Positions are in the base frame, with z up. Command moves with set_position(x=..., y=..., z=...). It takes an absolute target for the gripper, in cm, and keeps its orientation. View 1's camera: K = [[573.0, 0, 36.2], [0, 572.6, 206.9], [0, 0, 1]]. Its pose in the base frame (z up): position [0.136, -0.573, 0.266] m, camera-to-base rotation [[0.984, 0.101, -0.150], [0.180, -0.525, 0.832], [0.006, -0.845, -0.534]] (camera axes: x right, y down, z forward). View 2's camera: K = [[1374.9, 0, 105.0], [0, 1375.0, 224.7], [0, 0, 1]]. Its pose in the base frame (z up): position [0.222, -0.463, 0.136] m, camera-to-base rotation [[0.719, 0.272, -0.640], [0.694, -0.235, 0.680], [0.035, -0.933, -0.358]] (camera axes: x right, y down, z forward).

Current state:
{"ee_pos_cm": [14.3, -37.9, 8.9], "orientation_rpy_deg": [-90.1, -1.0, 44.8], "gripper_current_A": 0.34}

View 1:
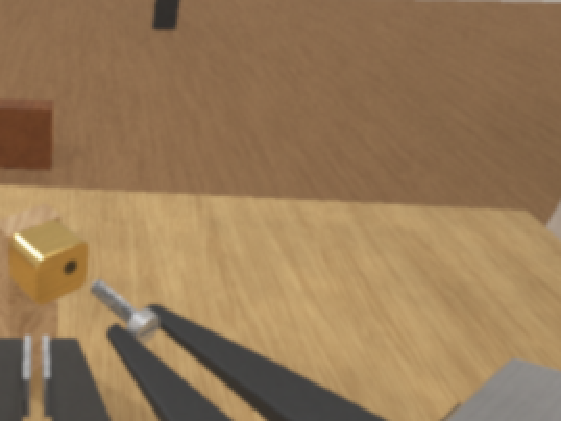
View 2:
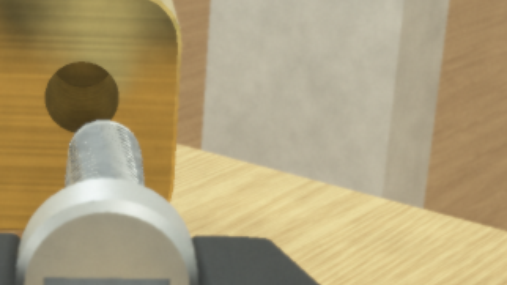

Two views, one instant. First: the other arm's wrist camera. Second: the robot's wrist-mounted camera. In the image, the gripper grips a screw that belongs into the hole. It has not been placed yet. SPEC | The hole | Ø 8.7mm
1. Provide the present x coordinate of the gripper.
14.3 cm

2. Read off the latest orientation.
[-90.1, -1.0, 44.8]
